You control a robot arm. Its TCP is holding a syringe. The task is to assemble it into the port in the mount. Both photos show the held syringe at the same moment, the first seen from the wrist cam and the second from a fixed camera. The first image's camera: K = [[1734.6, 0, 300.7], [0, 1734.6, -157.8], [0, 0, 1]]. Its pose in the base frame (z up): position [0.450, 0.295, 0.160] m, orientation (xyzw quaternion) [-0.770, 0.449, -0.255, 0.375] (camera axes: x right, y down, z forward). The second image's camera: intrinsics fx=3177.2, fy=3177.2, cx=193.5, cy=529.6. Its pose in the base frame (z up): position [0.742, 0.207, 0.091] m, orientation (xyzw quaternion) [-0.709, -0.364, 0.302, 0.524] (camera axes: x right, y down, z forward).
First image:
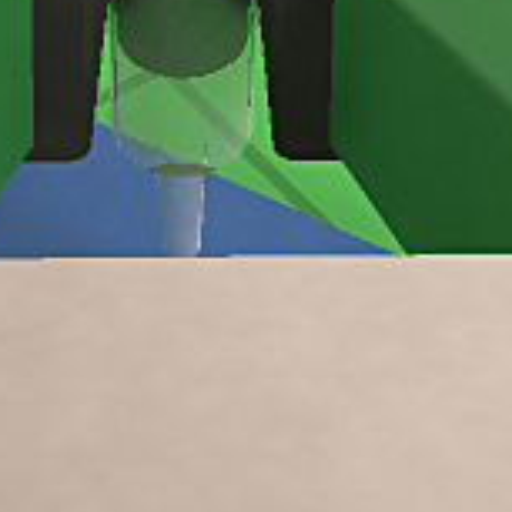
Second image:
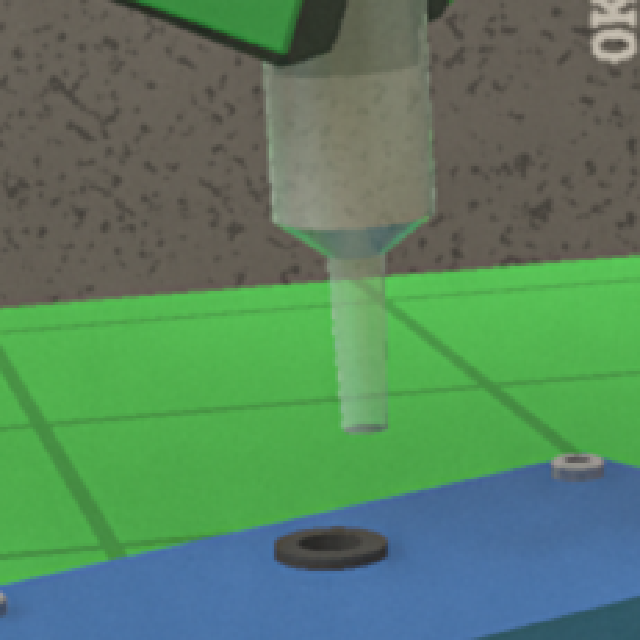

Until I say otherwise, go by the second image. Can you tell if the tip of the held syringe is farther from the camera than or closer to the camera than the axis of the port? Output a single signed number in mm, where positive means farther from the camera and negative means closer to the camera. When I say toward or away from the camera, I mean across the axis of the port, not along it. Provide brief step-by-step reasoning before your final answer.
The second image: bottom at (365, 429), port at (330, 542)
The first image: bottom at (181, 245), port at (141, 359)
Let g be the gap along the axis, d the offset away from the second image's camera, and s the offset to the right in the second image
s ≈ 3.1 mm
In the second image it looks 8.8 mm out along the axis: 0.96 g + 0.27 d = 8.8
In the first image it looks 3.8 mm across the axis (right is positive): -0.93 d - 0.38 s = 3.8
Solving: g = 10.7 mm, d = -5.4 mm
Final answer: -5.4

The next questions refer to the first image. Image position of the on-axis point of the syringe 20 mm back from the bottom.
(182, 98)

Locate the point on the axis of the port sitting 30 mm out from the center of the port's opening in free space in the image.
(142, 140)

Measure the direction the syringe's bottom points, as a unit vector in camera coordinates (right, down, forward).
[-0.05, 0.79, 0.61]

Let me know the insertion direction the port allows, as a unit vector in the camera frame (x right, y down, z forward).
[-0.06, 0.81, 0.59]

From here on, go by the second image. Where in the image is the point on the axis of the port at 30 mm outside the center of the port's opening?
(317, 175)

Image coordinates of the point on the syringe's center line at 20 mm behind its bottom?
(351, 175)

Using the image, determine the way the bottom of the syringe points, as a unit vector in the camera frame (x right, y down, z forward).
[0.07, 0.97, 0.25]

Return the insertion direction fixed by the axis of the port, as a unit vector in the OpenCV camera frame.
[0.05, 0.96, 0.27]

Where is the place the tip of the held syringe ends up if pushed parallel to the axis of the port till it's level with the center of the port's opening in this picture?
(369, 559)

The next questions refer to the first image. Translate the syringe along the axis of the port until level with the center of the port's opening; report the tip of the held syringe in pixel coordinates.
(179, 317)
